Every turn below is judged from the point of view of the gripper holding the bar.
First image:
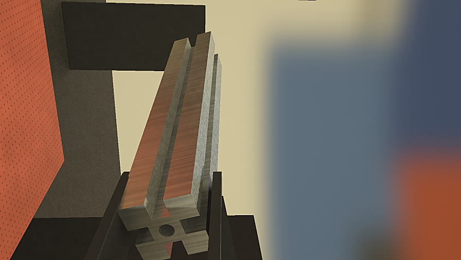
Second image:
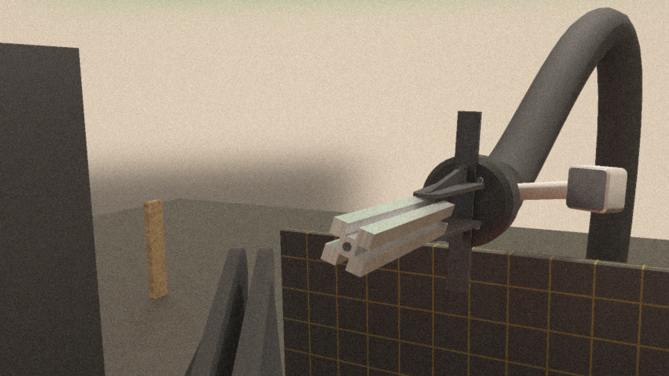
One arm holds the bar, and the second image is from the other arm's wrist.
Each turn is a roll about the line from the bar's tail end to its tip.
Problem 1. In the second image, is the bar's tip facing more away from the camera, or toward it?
Toward

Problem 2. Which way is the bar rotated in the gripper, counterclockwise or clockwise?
Counterclockwise

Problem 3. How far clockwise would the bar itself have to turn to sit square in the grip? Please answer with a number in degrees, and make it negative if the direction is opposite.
16
